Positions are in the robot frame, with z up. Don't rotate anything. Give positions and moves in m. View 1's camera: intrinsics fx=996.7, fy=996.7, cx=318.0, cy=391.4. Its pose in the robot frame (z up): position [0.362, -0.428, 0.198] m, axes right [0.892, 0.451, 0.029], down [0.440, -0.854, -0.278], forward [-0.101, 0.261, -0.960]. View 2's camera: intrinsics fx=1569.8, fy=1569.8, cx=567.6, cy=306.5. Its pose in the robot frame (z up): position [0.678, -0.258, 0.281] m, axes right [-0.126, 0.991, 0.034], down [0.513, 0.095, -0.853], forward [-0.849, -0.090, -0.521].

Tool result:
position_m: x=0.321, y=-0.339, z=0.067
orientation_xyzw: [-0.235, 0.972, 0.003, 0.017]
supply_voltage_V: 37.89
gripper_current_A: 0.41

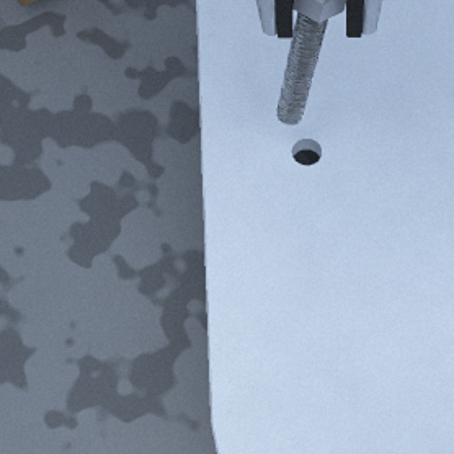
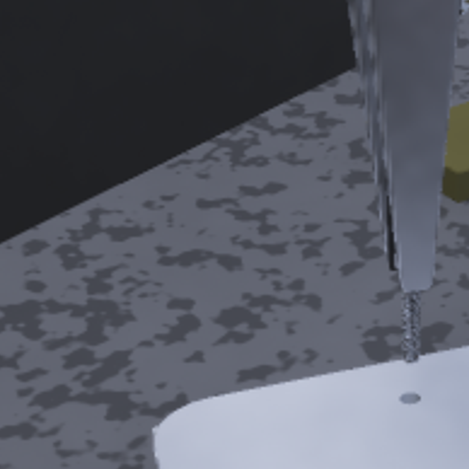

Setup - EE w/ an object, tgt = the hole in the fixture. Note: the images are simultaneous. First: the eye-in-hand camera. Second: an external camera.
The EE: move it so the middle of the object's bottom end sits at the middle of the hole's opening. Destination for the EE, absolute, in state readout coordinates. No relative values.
x=0.325, y=-0.339, z=0.056
